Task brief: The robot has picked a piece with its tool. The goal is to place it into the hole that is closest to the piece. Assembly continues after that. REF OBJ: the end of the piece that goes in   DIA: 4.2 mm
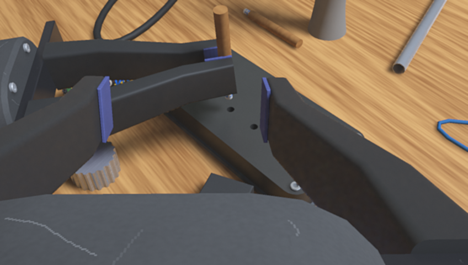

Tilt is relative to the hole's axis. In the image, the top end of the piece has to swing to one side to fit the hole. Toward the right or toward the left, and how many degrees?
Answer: Toward the right, 1.6°
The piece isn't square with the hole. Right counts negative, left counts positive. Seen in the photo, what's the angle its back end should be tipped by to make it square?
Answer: -1.6°
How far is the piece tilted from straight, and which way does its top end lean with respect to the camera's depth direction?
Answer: 4.2 degrees, top end toward the camera
